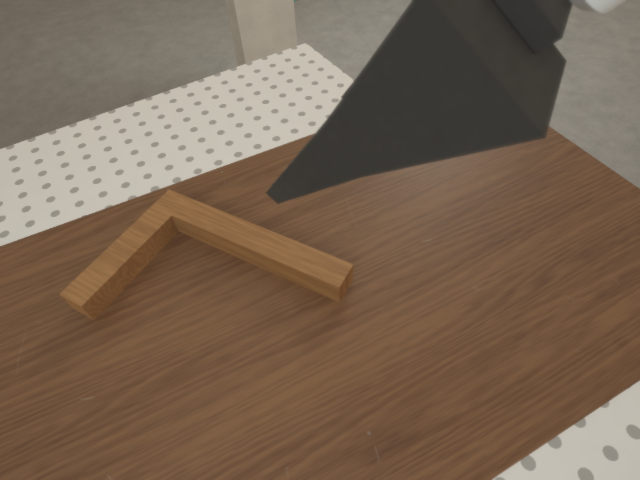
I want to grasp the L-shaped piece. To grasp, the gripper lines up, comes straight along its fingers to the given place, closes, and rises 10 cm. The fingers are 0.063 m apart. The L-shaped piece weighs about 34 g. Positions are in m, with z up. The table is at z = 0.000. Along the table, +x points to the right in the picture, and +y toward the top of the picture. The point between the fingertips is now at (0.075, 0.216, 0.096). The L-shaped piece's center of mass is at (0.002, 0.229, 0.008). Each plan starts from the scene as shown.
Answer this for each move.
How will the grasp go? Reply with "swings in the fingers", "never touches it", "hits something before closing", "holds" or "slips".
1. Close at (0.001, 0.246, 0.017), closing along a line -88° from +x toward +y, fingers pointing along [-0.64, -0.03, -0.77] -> slips
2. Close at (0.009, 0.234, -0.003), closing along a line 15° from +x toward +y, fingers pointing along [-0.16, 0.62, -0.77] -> hits something before closing
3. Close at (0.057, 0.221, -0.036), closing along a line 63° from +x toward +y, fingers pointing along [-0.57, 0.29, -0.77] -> hits something before closing
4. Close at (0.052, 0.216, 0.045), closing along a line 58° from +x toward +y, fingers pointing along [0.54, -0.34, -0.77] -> never touches it
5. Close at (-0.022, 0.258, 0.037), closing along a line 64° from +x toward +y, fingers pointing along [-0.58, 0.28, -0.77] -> never touches it
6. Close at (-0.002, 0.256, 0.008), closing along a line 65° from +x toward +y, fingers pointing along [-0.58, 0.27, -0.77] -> holds
